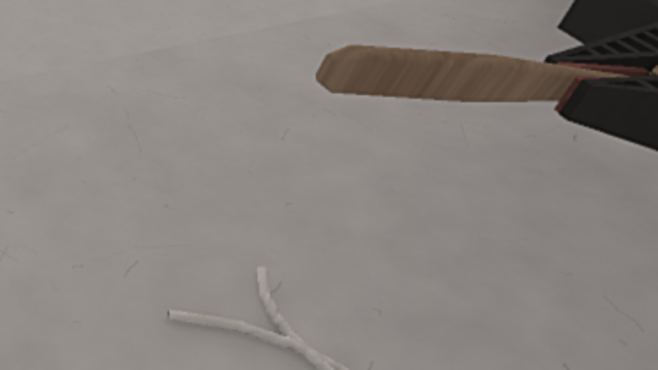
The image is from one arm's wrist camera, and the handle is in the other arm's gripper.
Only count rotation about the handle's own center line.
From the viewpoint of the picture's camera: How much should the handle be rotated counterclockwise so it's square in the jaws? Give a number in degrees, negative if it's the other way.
+8
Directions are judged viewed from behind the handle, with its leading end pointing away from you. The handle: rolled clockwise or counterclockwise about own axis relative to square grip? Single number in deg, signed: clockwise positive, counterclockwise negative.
-8
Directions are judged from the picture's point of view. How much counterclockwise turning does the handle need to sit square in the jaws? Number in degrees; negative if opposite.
+8
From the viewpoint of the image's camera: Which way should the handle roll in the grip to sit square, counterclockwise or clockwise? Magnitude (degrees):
counterclockwise, 8°
